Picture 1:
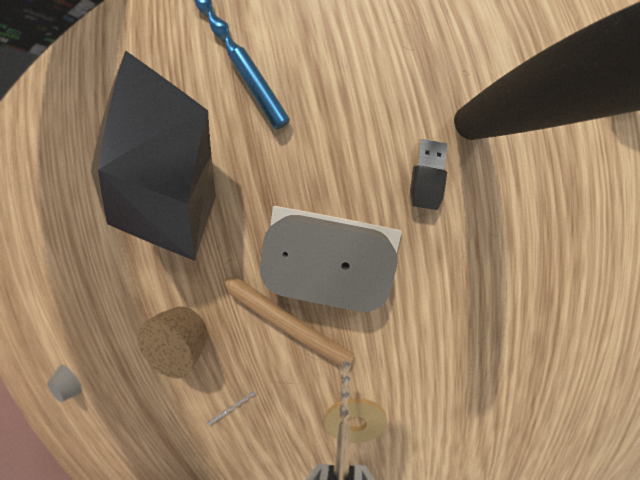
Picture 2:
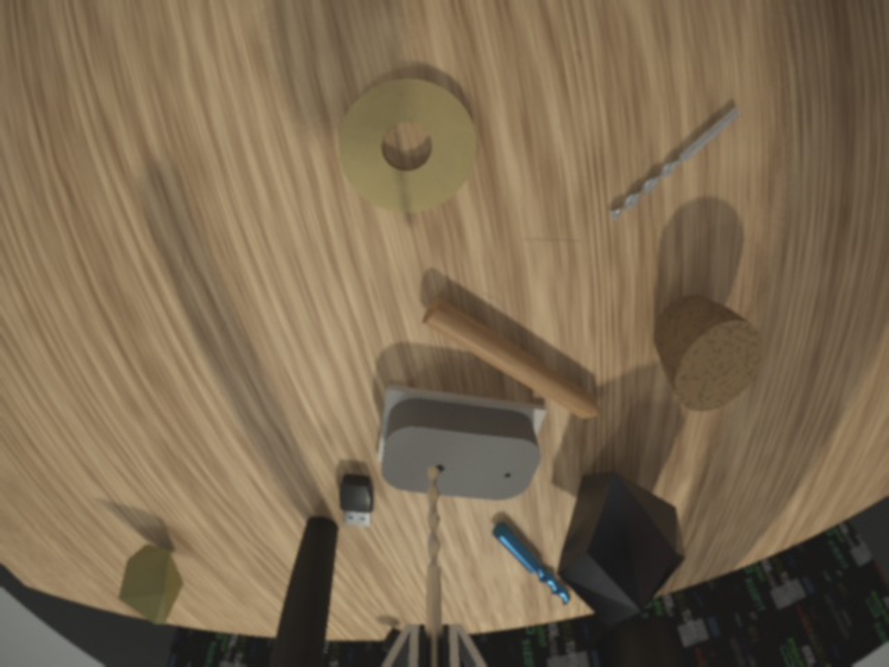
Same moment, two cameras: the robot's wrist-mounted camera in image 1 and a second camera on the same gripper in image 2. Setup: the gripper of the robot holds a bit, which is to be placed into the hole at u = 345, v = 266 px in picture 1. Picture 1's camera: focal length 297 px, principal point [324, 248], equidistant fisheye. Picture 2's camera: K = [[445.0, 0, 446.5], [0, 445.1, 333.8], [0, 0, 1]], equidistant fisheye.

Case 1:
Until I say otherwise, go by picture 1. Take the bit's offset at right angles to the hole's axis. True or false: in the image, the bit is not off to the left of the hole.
True
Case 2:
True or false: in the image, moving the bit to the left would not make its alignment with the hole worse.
True
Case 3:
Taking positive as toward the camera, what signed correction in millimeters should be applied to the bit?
+28 mm
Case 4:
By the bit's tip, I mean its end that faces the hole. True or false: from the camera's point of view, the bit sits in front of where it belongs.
False
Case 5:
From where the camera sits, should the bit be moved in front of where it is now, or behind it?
in front
